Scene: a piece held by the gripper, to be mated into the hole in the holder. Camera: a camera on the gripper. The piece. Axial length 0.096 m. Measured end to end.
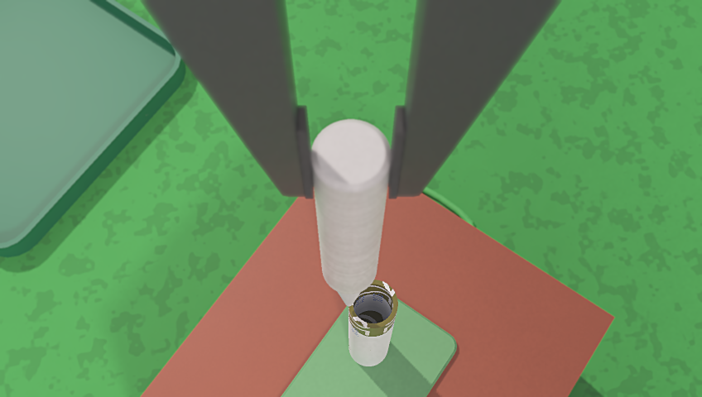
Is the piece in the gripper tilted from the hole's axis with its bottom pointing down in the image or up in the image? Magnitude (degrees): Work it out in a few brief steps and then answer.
Bottom at [348, 302]
50 mm back along its center line: [349, 244]
If it were straight, that would be at [348, 245]
The difference has a component of 1.4 px up in the image
At about 4.47 px/mm, that's 1.4 / 4.47 = 0.3 mm
Its back end leans asin(0.3 / 50) = 0° that way
=> 0°
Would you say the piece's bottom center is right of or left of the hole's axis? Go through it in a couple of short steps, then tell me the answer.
Bottom at [348, 302], hole at [373, 303]
Gap along the axis ≈ 3.2 mm
Pushed straight in, it lands at [349, 305]
Its miss has a component of 24.2 px left
Scale that way ≈ 3.62 px/mm
Offset = 24.2 / 3.62 = 6.7 mm
=> Left
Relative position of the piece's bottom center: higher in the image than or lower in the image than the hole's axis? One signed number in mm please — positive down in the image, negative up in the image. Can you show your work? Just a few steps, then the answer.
Bottom at [348, 302], hole at [373, 303]
Gap along the axis ≈ 3.2 mm
Pushed straight in, it lands at [349, 305]
Its miss has a component of 1.7 px down in the image
Scale that way ≈ 3.54 px/mm
Offset = 1.7 / 3.54 = 0.5 mm
=> +0.5
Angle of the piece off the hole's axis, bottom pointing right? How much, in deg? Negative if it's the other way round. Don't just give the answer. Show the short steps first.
Bottom at [348, 302]
50 mm back along its center line: [349, 244]
If it were straight, that would be at [348, 245]
The difference has a component of 1.4 px right
At about 4.7 px/mm, that's 1.4 / 4.7 = 0.3 mm
Its back end leans asin(0.3 / 50) = 0° that way
=> 0
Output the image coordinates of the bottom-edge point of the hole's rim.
[373, 323]
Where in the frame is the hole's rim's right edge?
[393, 303]
